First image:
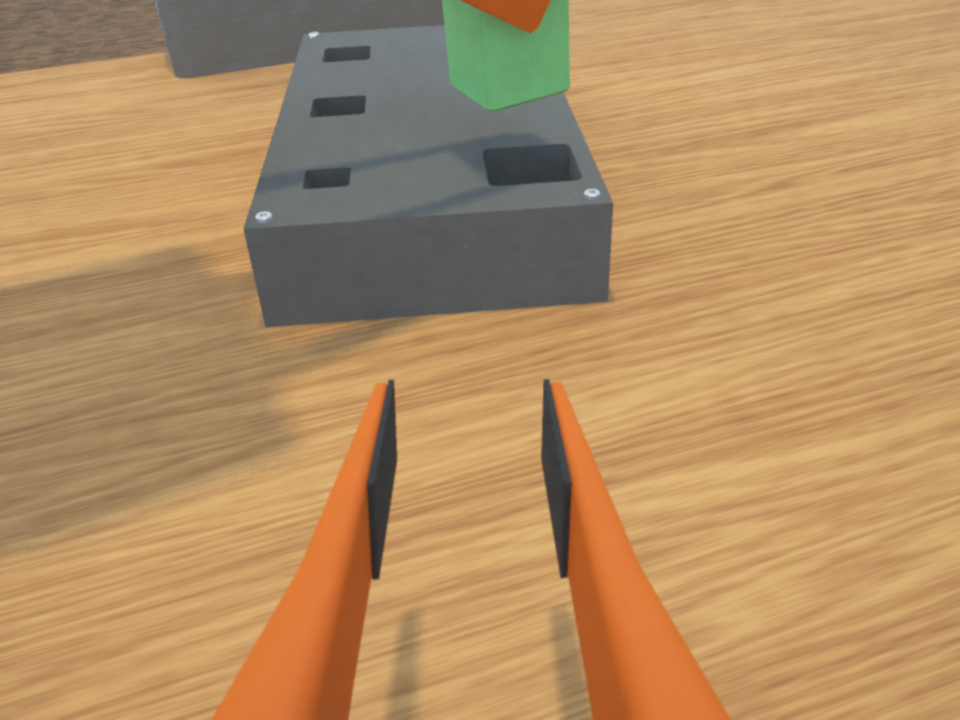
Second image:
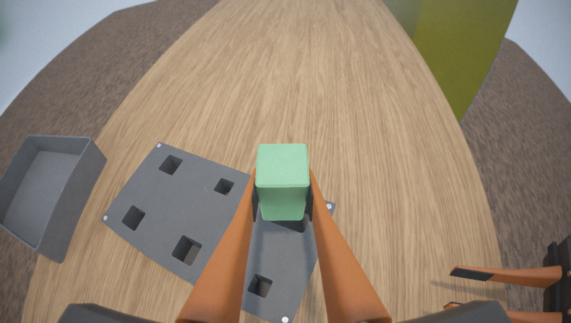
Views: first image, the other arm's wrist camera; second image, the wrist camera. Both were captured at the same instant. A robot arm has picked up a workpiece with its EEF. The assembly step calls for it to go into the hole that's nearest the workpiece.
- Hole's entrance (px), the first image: (530, 163)
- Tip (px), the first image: (509, 88)
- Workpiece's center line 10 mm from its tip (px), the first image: (507, 57)
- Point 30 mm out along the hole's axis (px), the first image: (530, 72)
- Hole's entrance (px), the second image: (292, 212)
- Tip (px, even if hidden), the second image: (282, 202)
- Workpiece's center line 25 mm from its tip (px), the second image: (282, 186)
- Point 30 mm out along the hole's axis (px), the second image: (293, 194)
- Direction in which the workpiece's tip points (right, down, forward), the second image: [-0.01, 0.56, 0.83]
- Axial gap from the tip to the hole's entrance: 23.2 mm
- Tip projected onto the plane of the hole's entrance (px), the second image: (283, 215)
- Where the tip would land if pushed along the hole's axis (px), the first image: (511, 157)
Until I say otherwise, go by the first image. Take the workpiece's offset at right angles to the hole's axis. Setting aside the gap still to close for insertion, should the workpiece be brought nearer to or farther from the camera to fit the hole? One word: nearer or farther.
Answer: nearer
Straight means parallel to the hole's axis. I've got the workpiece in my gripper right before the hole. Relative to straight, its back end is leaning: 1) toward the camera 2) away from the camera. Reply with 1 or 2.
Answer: 1
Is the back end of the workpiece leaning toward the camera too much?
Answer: Yes
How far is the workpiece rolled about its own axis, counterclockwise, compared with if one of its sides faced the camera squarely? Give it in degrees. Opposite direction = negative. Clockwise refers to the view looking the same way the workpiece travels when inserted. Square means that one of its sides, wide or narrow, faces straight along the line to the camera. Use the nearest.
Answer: 27
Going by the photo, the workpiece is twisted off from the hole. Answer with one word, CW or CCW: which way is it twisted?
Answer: CCW
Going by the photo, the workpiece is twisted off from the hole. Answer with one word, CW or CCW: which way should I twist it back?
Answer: CW
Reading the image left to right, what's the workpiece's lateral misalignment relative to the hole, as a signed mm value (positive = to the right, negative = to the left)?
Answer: -6.5 mm
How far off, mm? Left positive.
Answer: 6.5 mm
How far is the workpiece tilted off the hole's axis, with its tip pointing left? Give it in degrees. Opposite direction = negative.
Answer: -2
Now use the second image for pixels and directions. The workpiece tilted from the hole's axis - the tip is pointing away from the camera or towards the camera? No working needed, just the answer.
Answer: Away
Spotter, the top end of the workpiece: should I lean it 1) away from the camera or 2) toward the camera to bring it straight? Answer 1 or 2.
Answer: 1
